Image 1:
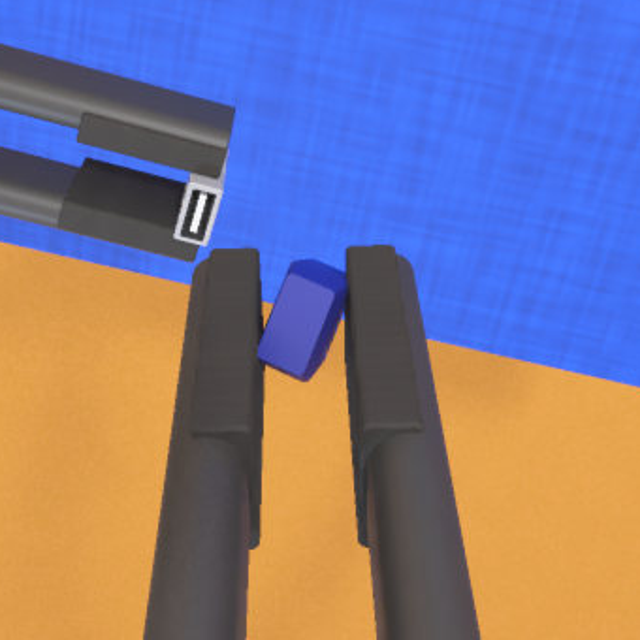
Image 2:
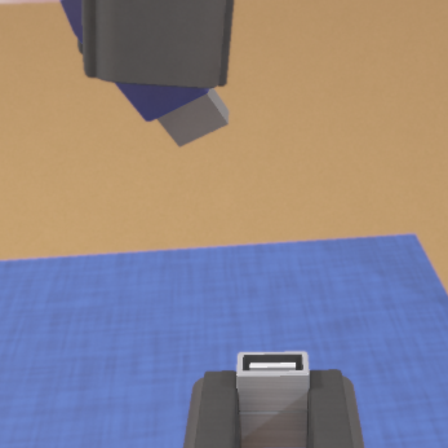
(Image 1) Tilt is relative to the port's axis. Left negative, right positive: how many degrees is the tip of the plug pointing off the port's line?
10°
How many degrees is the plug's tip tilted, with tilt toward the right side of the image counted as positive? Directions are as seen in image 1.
10°
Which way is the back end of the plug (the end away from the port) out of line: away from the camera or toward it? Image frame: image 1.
Toward it
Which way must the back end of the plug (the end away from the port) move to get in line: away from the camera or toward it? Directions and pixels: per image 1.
Away from the camera
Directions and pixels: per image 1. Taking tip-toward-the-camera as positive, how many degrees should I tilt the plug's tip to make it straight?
31 degrees
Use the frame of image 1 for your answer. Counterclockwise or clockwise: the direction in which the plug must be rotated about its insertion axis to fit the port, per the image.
counterclockwise
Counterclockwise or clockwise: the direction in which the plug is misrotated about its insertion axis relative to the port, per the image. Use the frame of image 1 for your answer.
clockwise
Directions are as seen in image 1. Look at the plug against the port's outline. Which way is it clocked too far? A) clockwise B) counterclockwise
A
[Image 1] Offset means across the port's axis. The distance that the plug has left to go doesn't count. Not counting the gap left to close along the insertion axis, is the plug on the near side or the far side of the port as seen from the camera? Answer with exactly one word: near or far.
near
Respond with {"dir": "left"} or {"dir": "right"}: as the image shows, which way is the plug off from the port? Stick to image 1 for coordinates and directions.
{"dir": "right"}
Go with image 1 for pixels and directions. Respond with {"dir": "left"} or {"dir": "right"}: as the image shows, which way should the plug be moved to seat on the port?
{"dir": "left"}
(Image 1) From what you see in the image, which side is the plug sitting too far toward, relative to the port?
The right
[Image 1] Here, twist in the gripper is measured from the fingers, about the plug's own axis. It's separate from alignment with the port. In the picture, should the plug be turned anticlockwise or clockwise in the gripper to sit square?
anticlockwise
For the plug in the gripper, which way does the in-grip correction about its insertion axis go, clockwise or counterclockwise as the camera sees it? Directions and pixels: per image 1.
counterclockwise
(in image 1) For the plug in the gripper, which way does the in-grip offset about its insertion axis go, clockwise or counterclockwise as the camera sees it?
clockwise
